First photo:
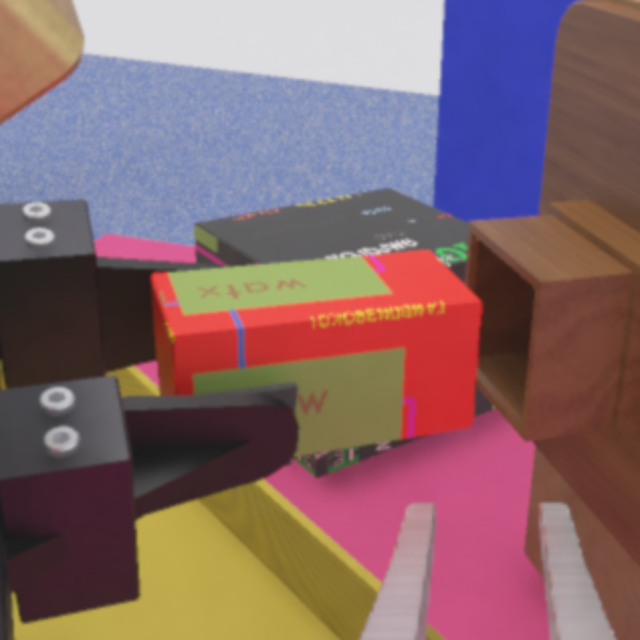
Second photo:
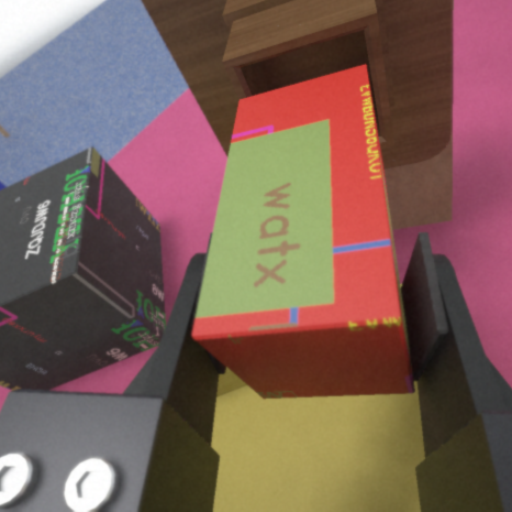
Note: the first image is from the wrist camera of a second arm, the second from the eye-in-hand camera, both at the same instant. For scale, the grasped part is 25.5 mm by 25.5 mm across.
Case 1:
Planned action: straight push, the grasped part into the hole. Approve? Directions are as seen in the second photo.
Yes. It's lined up and straight, so guide it straight in.
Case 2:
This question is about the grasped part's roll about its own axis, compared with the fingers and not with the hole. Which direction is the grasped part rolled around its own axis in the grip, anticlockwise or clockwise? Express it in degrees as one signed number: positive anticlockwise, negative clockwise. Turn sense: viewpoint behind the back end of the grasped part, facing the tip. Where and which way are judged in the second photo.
14.5
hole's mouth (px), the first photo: [495, 327]
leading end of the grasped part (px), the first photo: [451, 336]
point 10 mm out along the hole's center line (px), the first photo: [448, 333]
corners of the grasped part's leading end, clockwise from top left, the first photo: [431, 252], [481, 302], [472, 424], [425, 364]
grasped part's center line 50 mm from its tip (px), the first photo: [180, 369]
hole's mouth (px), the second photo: [315, 106]
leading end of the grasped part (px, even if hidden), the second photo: [316, 133]
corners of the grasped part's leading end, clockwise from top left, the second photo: [242, 99], [364, 65], [381, 163], [280, 184]
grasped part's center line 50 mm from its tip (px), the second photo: [314, 352]
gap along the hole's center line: 9 mm
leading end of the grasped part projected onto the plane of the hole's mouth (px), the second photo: [316, 108]
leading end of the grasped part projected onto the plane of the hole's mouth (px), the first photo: [495, 330]
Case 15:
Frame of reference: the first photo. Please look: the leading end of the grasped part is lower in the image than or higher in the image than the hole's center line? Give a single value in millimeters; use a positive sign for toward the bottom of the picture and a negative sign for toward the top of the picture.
1
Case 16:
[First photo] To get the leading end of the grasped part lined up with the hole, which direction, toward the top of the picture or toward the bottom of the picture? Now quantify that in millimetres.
up, 1 mm
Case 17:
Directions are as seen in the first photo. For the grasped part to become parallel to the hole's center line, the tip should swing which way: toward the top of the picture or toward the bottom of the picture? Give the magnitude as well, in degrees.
0.0°
